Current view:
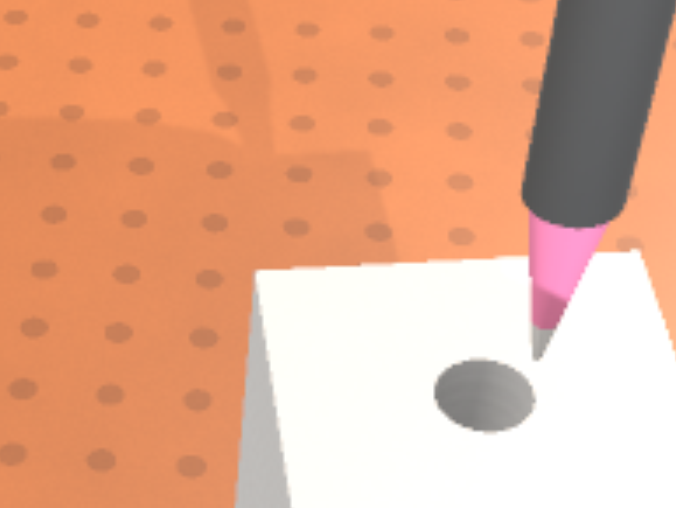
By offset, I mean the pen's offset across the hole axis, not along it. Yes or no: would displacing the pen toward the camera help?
Yes
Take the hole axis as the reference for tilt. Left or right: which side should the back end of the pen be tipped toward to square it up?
Right
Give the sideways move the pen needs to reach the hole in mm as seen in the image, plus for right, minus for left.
-4 mm
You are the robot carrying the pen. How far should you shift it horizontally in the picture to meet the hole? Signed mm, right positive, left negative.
-4 mm
